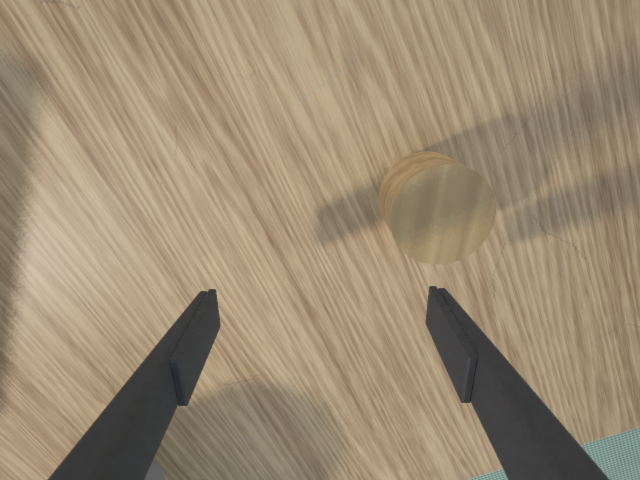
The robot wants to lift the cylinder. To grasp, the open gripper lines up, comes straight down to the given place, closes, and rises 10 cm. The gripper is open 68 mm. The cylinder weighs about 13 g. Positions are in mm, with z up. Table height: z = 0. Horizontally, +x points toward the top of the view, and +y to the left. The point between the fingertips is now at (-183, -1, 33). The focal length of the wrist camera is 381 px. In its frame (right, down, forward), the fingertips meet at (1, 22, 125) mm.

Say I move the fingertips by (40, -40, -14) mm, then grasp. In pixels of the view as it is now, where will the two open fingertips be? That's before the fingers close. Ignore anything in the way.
(341, 177) and (553, 174)

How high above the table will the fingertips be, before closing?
19 mm

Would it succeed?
Yes.

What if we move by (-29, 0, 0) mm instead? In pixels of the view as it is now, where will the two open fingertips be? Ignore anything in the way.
(226, 378) and (418, 376)

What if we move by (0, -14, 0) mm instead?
(262, 307) and (470, 304)

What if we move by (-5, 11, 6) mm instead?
(181, 330) and (395, 328)

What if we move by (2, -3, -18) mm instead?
(237, 277) and (422, 274)
